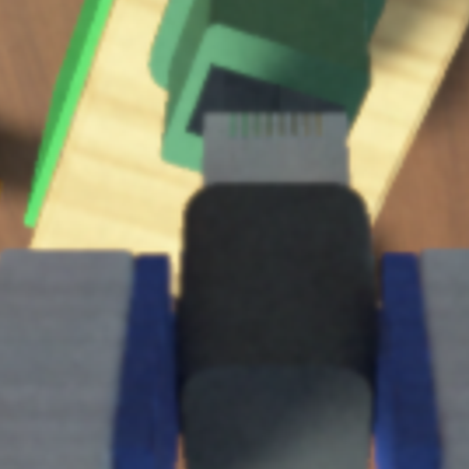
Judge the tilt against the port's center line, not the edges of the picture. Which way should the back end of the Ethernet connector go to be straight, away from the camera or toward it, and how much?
Toward the camera, 2 degrees.
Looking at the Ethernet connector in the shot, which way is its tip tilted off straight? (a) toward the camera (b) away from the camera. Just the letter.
a
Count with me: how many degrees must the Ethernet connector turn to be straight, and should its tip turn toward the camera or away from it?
2 degrees, away from the camera.
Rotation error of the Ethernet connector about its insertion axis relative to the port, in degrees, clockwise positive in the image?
-20
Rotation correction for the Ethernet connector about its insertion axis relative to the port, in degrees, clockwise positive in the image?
+20
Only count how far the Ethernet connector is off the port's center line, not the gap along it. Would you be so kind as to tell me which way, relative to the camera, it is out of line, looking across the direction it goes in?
Away from the camera
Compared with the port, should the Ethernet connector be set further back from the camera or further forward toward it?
Further forward
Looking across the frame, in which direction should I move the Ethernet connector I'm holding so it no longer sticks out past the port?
To the left.
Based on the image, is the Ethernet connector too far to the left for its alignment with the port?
No
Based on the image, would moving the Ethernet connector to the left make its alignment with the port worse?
No
